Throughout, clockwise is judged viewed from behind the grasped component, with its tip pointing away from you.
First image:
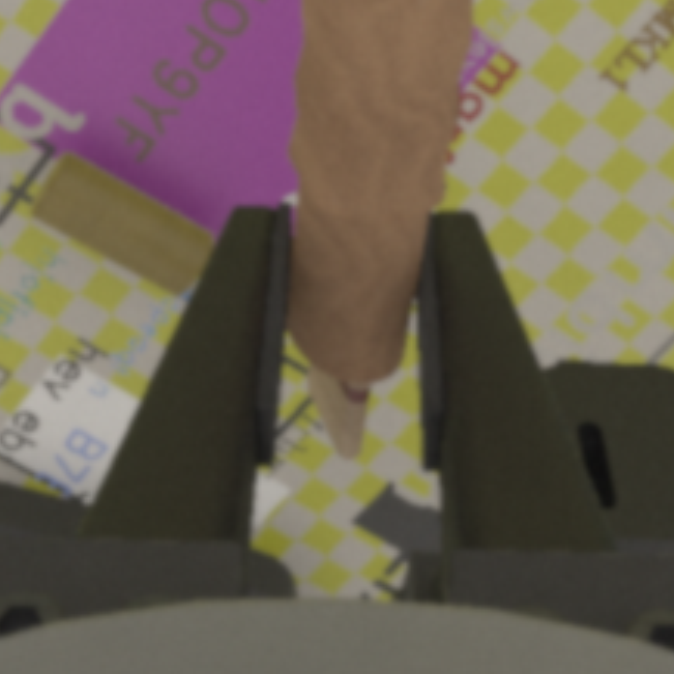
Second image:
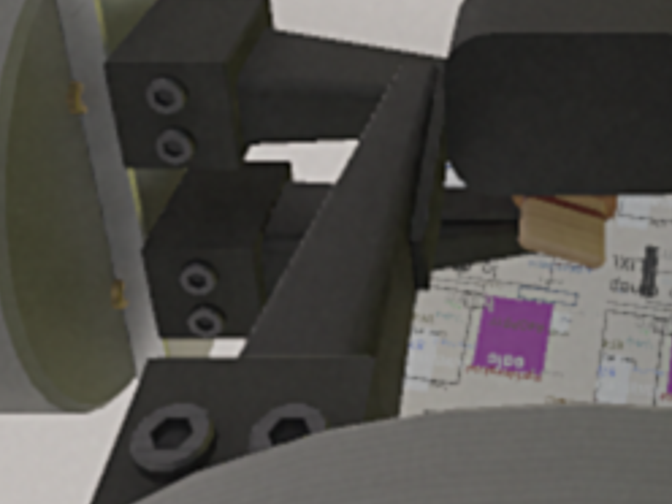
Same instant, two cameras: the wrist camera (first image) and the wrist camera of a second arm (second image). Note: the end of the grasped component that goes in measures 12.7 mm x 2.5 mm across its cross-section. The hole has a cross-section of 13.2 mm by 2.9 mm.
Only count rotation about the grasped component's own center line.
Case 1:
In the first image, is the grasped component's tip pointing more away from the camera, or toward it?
away
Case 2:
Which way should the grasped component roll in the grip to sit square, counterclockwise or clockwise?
clockwise
